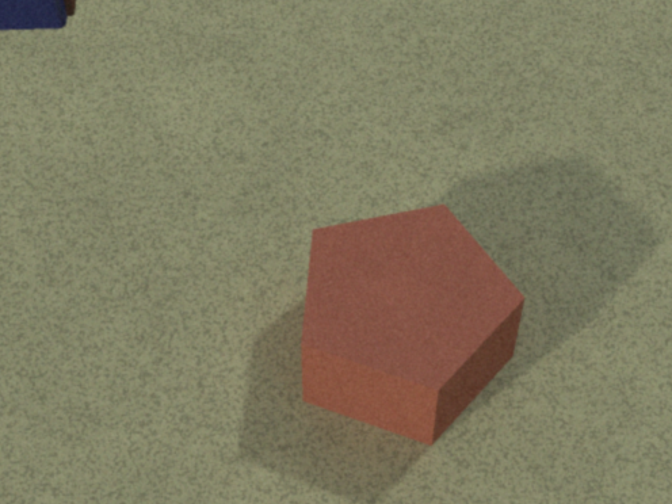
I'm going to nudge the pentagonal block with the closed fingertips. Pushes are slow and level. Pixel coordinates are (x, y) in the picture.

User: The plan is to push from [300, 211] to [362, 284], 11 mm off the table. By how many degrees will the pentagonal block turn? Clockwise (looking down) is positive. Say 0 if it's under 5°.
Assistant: 0
